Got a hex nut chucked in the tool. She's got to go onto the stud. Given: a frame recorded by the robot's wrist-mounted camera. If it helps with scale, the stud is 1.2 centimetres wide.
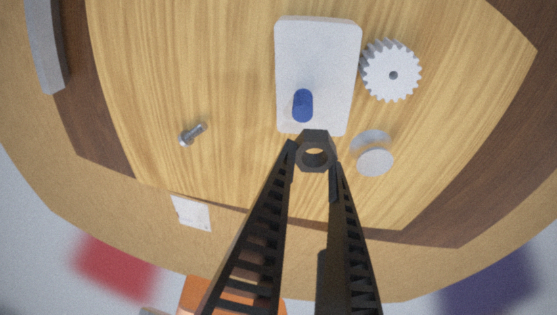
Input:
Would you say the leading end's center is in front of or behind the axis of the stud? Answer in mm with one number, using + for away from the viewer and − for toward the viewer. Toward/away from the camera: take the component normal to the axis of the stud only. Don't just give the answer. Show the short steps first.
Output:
Leading end at [313, 144], stud at [302, 114]
Gap along the axis ≈ 17.7 mm
Pushed straight on, it lands at [313, 123]
Its miss has a component of 8.9 px away from the viewer
Scale that way ≈ 1.49 px/mm
Offset = 8.9 / 1.49 = 6.0 mm
=> 6.0

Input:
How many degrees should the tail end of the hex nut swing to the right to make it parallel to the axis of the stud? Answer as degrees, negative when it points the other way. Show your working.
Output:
Leading end at [313, 144]
10 mm back along its center line: [314, 158]
If it were straight, that would be at [313, 158]
The difference has a component of 0.7 px to the right
At about 2.15 px/mm, that's 0.7 / 2.15 = 0.3 mm
Its tail end leans asin(0.3 / 10) = 2° that way, so its leading end points to the left
=> -2

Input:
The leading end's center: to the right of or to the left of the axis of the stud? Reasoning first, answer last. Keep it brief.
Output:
Leading end at [313, 144], stud at [302, 114]
Gap along the axis ≈ 17.7 mm
Pushed straight on, it lands at [313, 123]
Its miss has a component of 11.6 px to the right
Scale that way ≈ 1.82 px/mm
Offset = 11.6 / 1.82 = 6.4 mm
=> right

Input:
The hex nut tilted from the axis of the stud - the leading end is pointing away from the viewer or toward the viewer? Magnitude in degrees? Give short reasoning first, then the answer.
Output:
If it were straight, the hex nut would be seen about 41° from end-on
It's seen about 39° from end-on
Its tail end leans 41 - 39 = 2° toward the viewer, so its leading end points away from the viewer
=> away, 2°
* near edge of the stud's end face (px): [302, 105]
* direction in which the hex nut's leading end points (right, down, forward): [0.08, -0.68, 0.73]
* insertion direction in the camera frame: [0.11, -0.70, 0.71]
